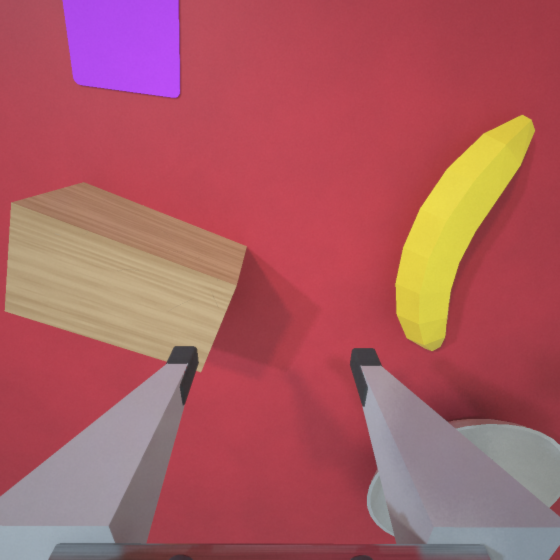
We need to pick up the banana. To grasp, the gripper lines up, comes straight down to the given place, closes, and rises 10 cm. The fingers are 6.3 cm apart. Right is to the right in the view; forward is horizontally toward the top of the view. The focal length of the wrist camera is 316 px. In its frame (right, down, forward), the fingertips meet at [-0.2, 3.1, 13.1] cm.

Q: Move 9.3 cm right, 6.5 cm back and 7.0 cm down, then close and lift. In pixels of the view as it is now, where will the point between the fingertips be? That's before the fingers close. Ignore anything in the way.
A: [407, 364]

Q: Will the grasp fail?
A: Yes

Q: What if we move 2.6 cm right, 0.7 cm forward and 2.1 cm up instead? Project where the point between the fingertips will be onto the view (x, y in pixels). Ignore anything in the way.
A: [350, 378]

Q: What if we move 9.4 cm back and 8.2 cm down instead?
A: [276, 384]

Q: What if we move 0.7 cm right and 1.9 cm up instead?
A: [293, 390]

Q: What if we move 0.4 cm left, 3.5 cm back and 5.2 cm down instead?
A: [269, 346]
